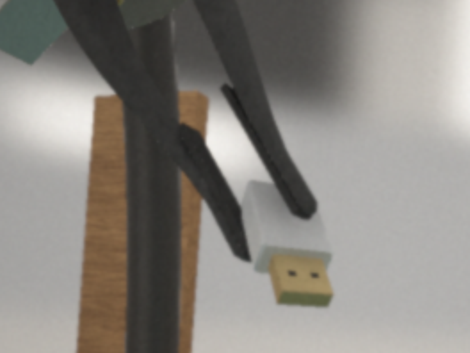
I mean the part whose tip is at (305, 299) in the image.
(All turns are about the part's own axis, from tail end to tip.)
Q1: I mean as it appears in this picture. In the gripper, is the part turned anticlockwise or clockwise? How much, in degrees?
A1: Anticlockwise, 32.0 degrees
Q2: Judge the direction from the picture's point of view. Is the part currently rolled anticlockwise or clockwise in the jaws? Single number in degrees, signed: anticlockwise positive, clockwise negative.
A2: 32.0
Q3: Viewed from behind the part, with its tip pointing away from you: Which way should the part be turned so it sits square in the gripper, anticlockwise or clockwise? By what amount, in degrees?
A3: Anticlockwise, 32.0 degrees
